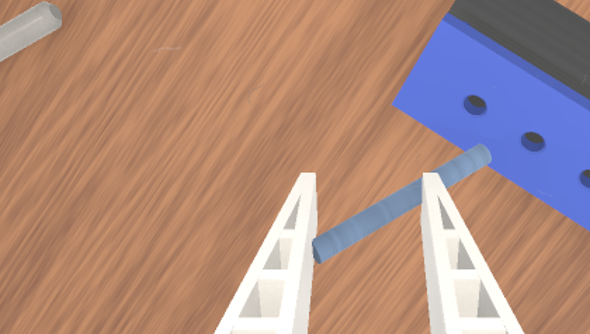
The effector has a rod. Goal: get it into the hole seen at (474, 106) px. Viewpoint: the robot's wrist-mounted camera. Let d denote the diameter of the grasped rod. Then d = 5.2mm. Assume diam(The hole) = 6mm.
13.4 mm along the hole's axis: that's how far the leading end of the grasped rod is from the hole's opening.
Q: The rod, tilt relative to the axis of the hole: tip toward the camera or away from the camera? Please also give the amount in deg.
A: Toward, 17 degrees
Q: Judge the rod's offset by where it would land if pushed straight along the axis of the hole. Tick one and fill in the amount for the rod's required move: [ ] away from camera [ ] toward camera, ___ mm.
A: Toward camera, 2.0 mm
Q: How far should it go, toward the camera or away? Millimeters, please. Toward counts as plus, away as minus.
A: +2.0 mm
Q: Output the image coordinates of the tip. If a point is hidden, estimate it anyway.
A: (484,153)
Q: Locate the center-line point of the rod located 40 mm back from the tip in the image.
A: (347,233)
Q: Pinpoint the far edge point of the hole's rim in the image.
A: (470,115)
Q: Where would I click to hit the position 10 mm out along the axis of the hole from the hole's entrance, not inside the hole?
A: (463,127)
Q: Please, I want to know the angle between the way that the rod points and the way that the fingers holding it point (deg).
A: 56 degrees
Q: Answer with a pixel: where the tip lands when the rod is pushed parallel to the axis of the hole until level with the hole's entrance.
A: (497,124)
